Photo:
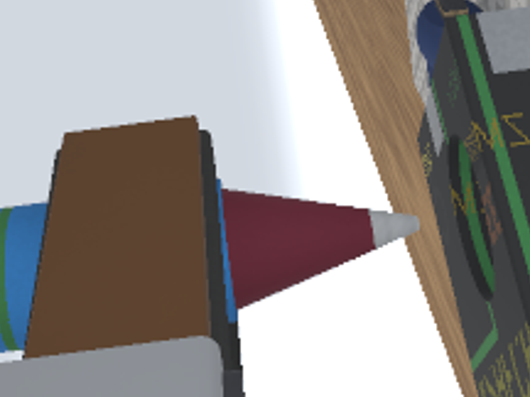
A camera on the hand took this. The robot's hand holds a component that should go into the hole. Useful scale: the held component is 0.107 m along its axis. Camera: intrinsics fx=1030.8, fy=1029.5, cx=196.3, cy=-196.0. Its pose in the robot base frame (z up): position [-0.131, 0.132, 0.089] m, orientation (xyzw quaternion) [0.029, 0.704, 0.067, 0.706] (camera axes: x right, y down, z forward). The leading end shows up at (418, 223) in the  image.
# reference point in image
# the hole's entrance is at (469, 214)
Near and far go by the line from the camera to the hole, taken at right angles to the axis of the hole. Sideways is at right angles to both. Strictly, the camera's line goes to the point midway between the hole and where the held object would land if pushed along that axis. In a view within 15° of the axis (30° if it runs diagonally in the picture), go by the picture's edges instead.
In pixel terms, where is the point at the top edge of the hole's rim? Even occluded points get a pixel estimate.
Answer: (452, 133)
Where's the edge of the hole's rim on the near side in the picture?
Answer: (485, 212)
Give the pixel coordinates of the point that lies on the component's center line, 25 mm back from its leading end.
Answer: (237, 247)
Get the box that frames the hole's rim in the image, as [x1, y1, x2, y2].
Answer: [447, 132, 494, 301]
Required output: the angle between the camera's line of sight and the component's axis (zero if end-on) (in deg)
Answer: 82
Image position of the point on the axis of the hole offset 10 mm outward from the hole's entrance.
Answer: (396, 224)
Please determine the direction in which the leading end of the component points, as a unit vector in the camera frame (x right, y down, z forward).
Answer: [0.99, -0.13, -0.01]
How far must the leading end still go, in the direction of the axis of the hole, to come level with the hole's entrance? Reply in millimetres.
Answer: 7.1 mm
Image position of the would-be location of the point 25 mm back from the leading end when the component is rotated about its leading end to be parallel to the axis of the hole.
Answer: (237, 247)
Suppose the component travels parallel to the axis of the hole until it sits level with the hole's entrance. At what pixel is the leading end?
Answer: (469, 216)
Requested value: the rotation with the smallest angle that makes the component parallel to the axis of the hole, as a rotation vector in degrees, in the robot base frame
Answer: [0, 0, 0]
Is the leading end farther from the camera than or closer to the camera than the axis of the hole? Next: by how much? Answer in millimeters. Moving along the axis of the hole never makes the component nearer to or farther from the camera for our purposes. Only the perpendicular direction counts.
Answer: 0.1 mm farther
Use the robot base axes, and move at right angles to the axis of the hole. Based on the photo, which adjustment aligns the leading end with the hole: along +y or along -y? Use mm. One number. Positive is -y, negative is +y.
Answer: +0.2
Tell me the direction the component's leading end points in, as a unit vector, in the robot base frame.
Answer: [0.00, 0.00, -1.00]
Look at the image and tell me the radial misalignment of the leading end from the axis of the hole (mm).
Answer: 0.2
